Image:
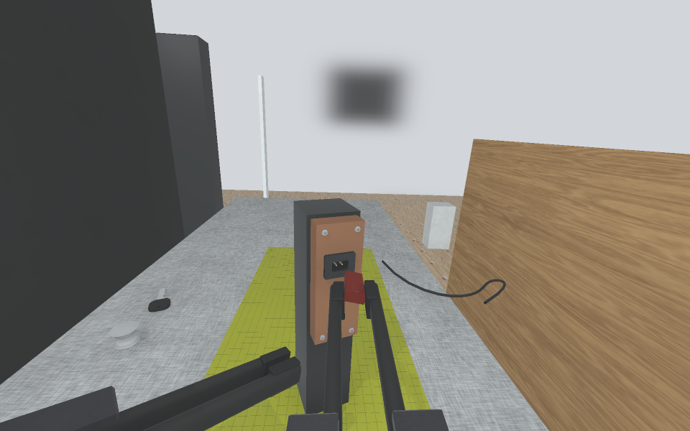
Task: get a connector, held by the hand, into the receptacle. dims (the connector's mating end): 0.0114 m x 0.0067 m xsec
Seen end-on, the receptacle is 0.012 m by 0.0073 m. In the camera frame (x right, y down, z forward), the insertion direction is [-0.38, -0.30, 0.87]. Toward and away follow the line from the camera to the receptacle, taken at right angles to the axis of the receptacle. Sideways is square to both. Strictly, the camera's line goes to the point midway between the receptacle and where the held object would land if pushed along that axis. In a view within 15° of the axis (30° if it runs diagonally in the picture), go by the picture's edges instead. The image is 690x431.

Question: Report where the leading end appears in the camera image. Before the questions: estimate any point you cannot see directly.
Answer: (353, 276)
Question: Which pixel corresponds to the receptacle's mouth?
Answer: (340, 266)
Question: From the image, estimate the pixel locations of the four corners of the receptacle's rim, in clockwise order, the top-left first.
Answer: (332, 262), (348, 260), (348, 269), (331, 272)
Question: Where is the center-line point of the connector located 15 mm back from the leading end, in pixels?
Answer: (354, 289)
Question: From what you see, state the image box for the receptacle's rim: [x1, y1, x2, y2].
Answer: [331, 260, 348, 272]
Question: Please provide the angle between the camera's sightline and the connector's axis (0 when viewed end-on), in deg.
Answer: 33
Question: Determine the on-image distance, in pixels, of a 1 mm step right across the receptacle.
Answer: 1.5
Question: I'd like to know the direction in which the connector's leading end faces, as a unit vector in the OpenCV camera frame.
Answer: [-0.02, -0.36, 0.93]
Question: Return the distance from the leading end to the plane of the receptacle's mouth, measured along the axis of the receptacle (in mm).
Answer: 8.6
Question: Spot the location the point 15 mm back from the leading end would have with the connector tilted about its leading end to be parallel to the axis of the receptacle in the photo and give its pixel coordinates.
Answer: (362, 287)
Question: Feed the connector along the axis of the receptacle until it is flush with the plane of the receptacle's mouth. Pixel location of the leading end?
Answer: (347, 270)
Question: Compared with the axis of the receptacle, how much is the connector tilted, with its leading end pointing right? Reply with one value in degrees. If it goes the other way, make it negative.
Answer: 19
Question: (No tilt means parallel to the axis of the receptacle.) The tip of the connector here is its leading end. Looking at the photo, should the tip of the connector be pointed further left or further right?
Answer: It should be pointed further left.
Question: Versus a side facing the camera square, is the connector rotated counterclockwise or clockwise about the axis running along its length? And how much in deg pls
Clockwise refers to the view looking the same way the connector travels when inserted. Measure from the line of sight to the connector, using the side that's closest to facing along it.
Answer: 18° clockwise
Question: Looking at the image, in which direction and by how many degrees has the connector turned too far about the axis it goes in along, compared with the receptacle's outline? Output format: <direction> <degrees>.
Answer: clockwise 10
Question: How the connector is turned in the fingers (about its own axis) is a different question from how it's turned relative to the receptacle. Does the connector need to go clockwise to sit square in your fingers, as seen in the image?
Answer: No
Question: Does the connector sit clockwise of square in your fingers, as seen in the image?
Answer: Yes
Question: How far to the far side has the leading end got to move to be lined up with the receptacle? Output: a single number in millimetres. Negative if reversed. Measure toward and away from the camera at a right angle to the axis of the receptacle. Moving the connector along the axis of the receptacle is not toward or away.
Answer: -6.8
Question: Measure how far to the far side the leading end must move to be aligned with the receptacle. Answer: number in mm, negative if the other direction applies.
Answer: -6.8
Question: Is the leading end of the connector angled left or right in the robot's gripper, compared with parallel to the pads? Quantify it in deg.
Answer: 0°
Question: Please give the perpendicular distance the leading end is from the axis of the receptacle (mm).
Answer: 7.1
